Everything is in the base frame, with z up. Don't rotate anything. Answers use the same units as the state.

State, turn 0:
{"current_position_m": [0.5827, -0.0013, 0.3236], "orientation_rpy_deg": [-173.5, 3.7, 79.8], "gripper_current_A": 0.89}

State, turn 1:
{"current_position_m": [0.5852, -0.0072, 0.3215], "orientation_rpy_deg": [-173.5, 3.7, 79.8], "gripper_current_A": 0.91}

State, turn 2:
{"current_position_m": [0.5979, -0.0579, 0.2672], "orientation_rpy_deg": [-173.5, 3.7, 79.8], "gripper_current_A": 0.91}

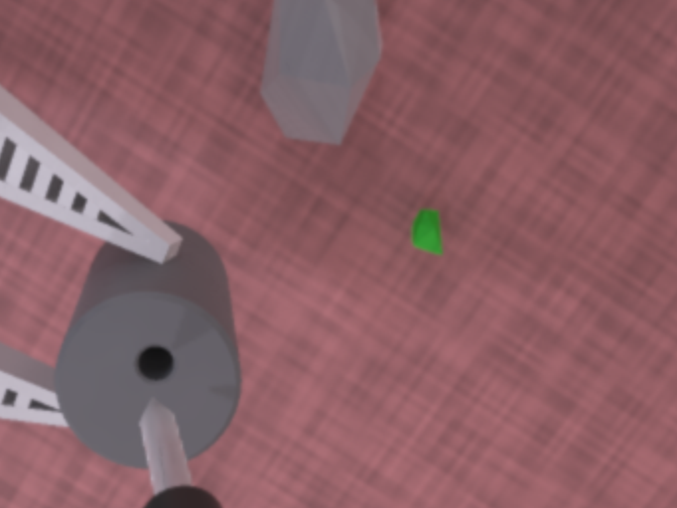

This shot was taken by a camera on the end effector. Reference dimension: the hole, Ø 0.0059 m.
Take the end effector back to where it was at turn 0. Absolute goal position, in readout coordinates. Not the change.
[0.5827, -0.0013, 0.3236]
